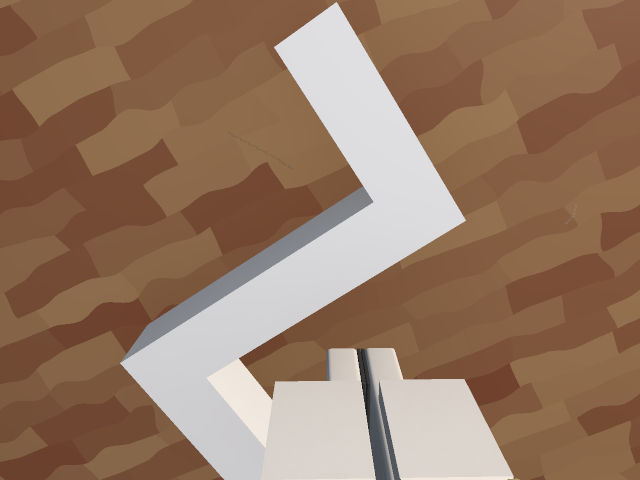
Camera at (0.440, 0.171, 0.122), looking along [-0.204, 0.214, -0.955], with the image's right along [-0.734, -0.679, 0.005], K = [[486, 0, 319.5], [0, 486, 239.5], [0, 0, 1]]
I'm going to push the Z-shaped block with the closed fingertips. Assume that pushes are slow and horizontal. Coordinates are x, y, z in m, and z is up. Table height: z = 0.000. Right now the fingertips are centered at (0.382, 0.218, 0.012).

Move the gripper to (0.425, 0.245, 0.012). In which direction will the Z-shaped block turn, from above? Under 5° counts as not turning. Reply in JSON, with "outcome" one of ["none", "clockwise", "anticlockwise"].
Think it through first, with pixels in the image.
The push goes from (360, 383) to (164, 352).
In the image, it goes mostly left.
The center of mass is at (287, 278).
The push's line passes below the center of mass.
Pushing left, below the center of mass, turns it clockwise.
Answer: {"outcome": "clockwise"}
